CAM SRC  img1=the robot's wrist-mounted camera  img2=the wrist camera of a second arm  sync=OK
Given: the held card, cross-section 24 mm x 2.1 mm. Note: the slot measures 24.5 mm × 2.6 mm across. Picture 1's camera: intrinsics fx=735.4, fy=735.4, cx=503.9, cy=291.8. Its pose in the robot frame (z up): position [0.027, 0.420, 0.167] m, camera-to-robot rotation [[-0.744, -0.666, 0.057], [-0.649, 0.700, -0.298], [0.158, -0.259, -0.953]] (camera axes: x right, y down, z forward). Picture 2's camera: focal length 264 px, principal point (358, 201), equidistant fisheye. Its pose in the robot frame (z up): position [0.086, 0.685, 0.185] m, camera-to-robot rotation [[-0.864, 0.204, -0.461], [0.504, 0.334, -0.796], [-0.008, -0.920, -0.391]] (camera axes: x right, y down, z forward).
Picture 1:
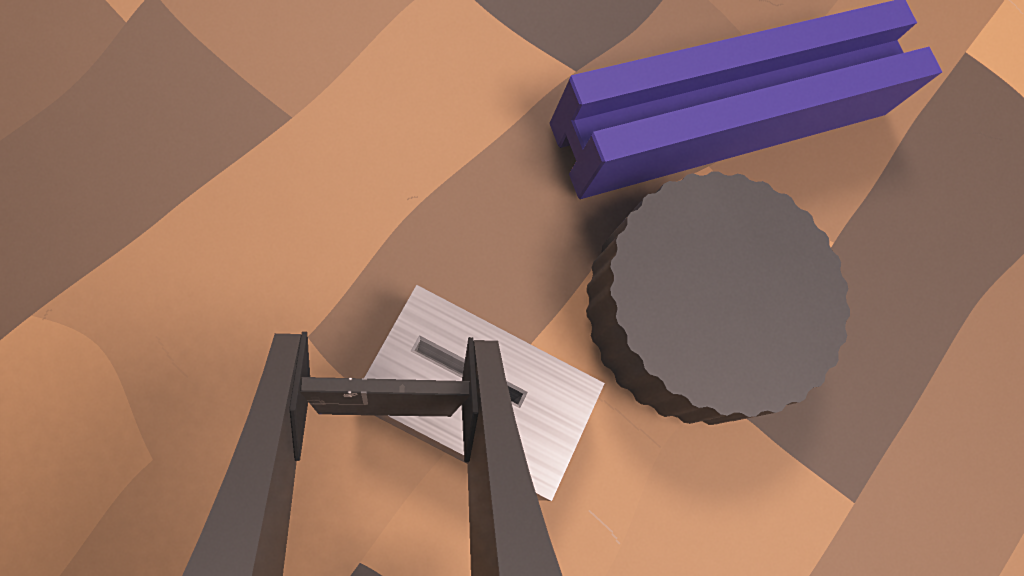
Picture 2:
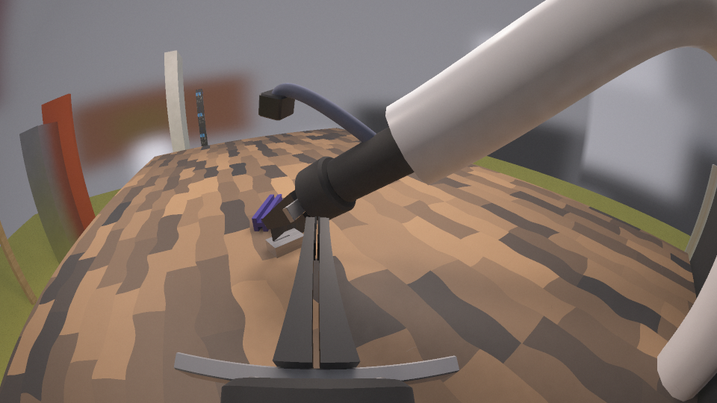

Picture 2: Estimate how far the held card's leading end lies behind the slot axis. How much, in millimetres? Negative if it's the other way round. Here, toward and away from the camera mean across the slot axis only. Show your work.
Bottom at (278, 236), slot at (281, 238)
Gap along the axis ≈ 13.9 mm
Pushed straight in, it lands at (280, 246)
Its miss has a component of 7.8 px toward the viewer
Scale that way ≈ 0.4 px/mm
Offset = 7.8 / 0.4 = 19.5 mm
Answer: -19.5
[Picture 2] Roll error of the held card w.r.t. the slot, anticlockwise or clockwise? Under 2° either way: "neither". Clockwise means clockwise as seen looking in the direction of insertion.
Anticlockwise
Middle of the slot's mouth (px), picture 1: (469, 371)
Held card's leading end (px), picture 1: (385, 410)
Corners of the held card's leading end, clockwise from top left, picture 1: (319, 402), (450, 405), (450, 416), (318, 414)
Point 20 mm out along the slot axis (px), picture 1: (481, 354)
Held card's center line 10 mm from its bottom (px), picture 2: (277, 229)
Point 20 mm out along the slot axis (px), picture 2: (279, 224)
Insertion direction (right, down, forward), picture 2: [0.01, 0.92, 0.39]
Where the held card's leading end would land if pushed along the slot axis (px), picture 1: (385, 417)
